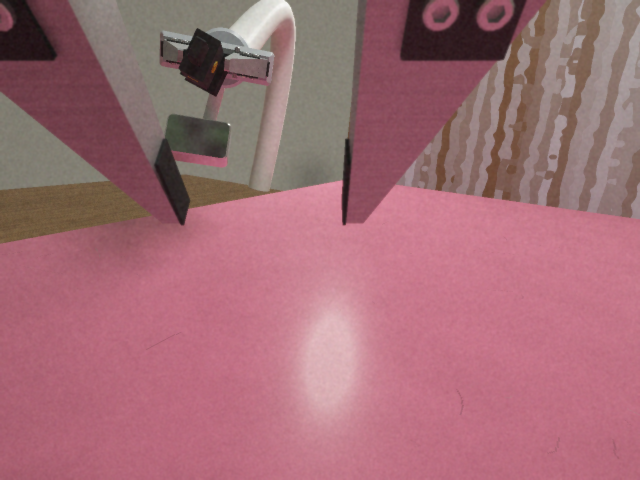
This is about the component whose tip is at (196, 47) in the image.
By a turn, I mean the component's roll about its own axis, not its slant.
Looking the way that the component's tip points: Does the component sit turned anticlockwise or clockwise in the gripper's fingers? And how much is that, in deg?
Anticlockwise, 18.6°
